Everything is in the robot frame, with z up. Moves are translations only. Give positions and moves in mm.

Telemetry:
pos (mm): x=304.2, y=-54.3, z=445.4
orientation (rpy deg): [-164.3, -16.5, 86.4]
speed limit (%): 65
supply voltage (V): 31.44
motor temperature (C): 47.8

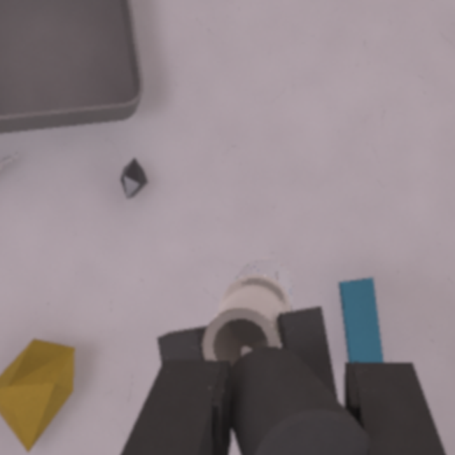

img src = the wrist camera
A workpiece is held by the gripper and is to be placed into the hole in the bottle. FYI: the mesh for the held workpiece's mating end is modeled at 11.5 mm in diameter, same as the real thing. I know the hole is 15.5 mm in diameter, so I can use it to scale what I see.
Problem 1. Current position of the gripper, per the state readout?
x=304.2, y=-54.3, z=445.4

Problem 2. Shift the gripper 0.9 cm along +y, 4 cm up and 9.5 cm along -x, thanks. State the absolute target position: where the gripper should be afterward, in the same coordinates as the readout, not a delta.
x=209.2, y=-45.3, z=485.4
